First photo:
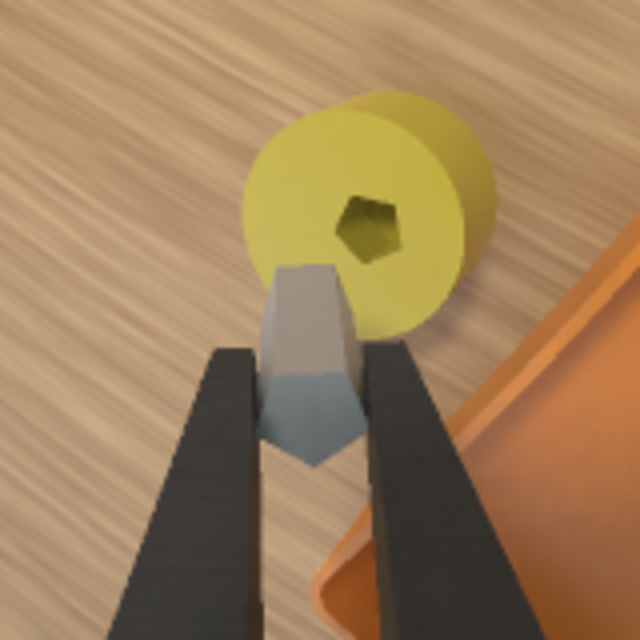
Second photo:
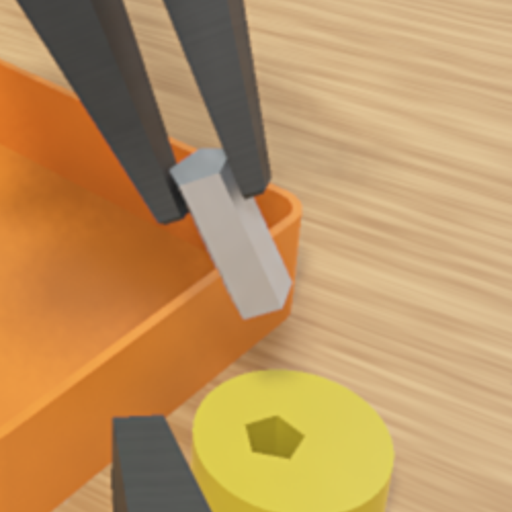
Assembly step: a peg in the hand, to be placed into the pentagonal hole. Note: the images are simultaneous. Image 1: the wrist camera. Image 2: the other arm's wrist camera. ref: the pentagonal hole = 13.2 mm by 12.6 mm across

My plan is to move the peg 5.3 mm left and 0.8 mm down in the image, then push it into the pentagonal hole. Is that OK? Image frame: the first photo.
Not yet. Swing the peg's tail end 25 deg left and 2 deg up in the image, pivoting on its leading end. Roll it 9 deg clockwise, as seen from its tail end. Then make that move, and guide it straight in.
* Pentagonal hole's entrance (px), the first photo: [368, 229]
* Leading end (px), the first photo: [306, 301]
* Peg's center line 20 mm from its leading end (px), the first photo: [309, 364]
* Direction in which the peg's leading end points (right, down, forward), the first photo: [-0.02, -0.19, 0.98]
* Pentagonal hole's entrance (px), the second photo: [273, 437]
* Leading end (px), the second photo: [261, 297]
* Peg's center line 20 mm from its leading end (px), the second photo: [225, 219]
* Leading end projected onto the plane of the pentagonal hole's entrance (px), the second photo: [249, 437]
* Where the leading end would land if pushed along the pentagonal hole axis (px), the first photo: [397, 228]
